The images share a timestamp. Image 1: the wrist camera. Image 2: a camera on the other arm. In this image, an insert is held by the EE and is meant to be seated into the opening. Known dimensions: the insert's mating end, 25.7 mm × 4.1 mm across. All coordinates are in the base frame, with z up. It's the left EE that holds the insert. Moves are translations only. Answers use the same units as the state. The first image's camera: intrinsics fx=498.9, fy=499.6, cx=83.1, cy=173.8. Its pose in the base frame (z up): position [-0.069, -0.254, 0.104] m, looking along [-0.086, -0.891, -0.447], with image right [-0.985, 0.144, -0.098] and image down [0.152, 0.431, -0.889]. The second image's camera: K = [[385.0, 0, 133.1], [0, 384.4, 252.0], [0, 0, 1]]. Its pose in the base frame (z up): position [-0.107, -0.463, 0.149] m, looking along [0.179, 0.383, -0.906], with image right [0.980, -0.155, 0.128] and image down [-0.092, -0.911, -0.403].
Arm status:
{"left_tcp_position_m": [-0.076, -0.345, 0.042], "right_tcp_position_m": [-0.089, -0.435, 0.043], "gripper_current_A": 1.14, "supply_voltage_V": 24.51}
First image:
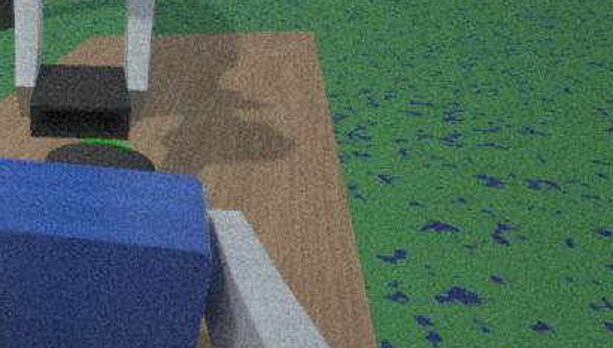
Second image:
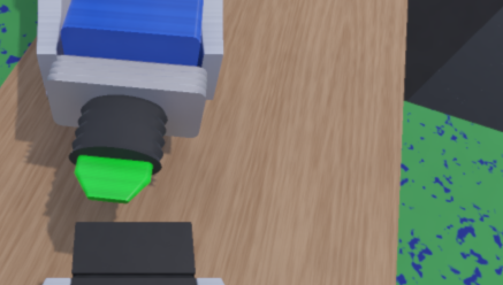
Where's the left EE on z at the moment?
0.042

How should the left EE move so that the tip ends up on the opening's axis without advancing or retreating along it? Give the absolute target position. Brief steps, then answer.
Now at [-0.076, -0.345, 0.042]
Move by [0.008, -0.001, 0.002]
x: -0.076 + 0.008 = -0.068
y: -0.345 - 0.001 = -0.346
z: 0.042 + 0.002 = 0.044
So: [-0.068, -0.346, 0.044]

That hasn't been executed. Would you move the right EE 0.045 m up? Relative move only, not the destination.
[0.000, 0.000, 0.045]
